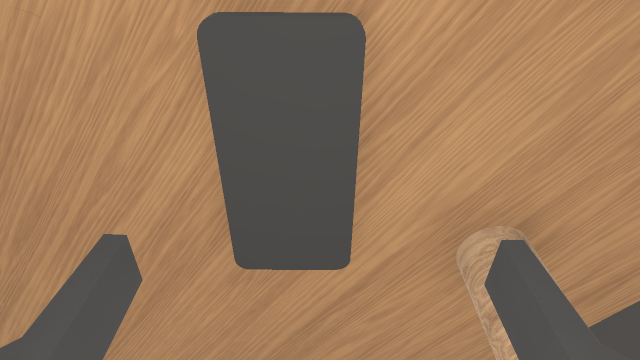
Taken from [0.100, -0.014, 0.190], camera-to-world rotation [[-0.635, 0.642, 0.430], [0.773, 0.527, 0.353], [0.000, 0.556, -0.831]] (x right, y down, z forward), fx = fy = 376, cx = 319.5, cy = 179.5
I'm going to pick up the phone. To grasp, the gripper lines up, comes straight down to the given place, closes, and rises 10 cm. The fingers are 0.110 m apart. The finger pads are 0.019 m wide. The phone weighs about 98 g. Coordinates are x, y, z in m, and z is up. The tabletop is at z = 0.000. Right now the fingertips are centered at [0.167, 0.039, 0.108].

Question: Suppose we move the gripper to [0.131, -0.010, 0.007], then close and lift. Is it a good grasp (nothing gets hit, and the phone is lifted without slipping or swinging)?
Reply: No.
